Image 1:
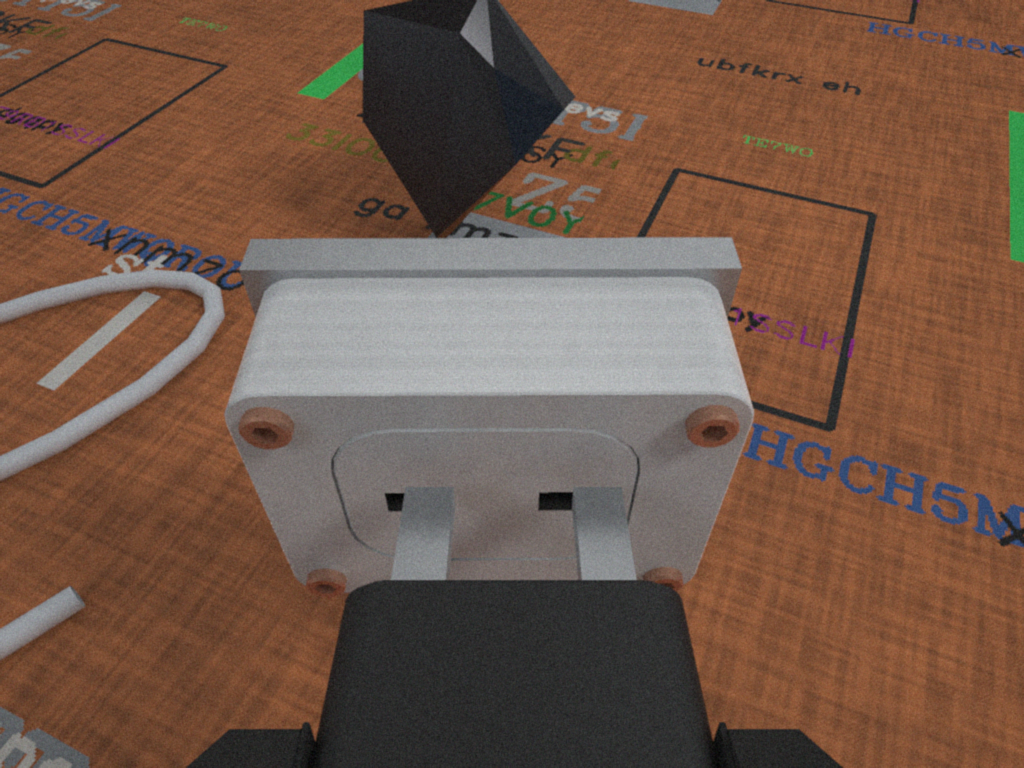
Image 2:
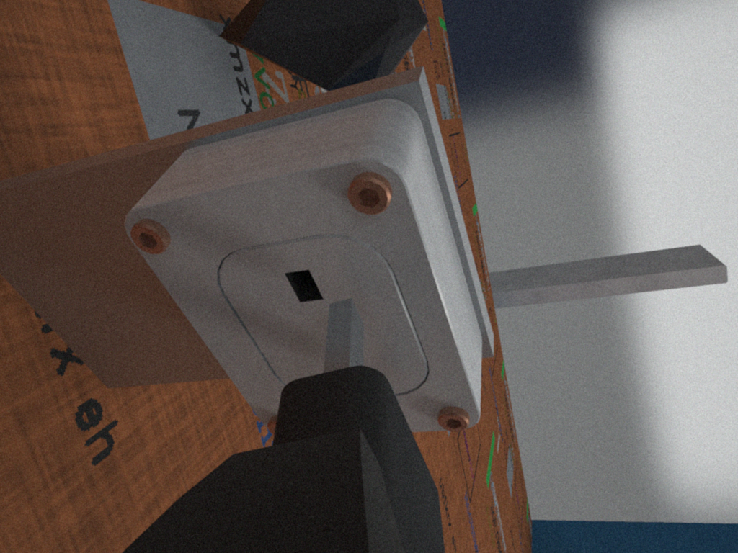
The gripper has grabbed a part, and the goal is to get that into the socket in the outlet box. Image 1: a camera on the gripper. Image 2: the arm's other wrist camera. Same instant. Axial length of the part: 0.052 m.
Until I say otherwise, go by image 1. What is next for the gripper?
Tilt the part's rear end 11° away from the viewer, pivoting on its leading end. Shift the part 3.7 mm to the left and 7.9 mm away from the viewer. Then push it straight in.
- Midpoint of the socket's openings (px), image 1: (487, 501)
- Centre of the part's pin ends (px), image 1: (513, 495)
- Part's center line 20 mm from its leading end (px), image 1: (513, 624)
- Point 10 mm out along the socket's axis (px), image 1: (485, 564)
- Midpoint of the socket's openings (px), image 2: (326, 329)
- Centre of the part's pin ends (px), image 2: (367, 355)
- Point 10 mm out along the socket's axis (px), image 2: (313, 369)
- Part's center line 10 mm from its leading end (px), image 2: (367, 397)
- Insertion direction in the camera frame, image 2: [0.18, -0.64, 0.74]
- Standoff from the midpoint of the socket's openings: 4.1 mm
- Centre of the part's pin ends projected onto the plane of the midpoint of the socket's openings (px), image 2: (371, 338)
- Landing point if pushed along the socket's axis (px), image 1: (513, 470)

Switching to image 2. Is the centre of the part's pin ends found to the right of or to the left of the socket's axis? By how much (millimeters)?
Right, 8.7 mm

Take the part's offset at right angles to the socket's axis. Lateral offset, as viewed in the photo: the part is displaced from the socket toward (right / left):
Right
